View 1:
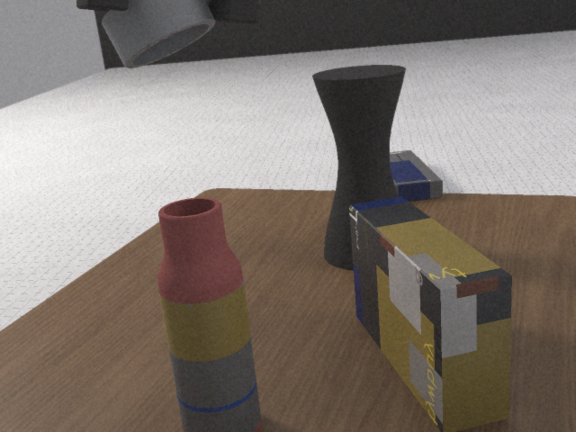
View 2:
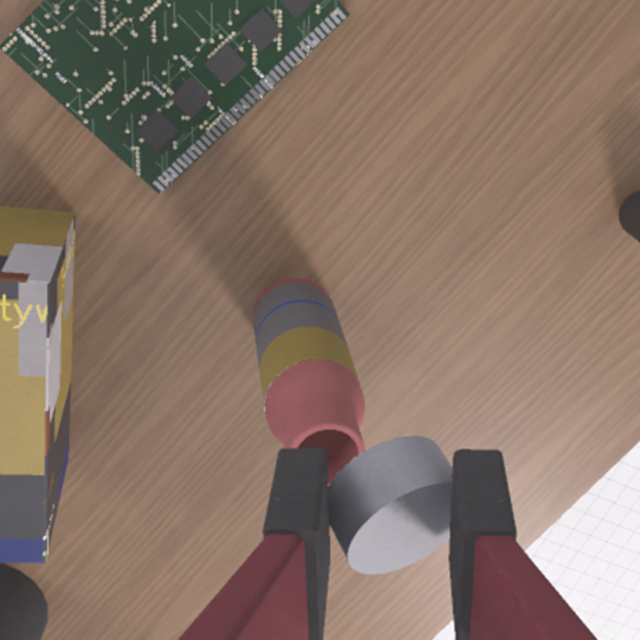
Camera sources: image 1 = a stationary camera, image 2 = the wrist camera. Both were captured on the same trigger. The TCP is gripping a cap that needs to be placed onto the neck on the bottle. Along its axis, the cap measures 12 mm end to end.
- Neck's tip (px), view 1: (189, 207)
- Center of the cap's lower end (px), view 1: (171, 45)
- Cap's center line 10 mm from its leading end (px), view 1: (151, 7)
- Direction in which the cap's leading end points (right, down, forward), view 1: [0.46, 0.88, 0.13]
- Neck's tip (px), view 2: (326, 456)
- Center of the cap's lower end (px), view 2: (382, 481)
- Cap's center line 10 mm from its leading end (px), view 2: (406, 523)
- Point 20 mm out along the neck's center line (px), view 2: (338, 505)
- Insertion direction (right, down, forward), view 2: [-0.19, -0.41, 0.89]
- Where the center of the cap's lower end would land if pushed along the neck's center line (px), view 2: (342, 355)
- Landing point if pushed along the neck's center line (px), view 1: (199, 238)
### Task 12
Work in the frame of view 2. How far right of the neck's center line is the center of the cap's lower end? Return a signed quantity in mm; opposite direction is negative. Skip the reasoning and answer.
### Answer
10
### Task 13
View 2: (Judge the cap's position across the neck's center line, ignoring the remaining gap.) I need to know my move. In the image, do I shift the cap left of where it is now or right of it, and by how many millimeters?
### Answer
Left of it, 10 mm
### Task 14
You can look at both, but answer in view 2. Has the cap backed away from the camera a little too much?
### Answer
No
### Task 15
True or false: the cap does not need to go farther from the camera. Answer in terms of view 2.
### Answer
False
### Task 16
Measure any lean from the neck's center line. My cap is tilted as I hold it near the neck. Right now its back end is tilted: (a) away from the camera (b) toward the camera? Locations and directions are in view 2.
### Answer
a
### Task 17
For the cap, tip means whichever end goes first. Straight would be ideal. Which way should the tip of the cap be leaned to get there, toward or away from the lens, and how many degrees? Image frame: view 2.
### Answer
Away from the lens, 21°
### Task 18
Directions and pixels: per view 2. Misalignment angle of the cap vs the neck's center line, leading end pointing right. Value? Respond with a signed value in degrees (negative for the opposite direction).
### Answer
-12
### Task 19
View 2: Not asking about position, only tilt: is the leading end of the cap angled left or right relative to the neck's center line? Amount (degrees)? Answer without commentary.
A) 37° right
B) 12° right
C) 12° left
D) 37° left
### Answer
C
